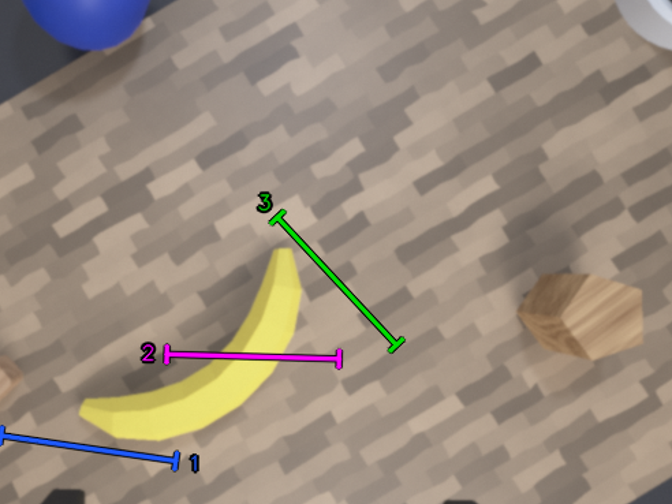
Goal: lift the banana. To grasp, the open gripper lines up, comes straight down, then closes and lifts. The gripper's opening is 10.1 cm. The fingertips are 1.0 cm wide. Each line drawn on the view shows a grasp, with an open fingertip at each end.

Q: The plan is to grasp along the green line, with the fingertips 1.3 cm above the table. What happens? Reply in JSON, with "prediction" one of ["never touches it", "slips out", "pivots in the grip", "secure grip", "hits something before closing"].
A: {"prediction": "never touches it"}
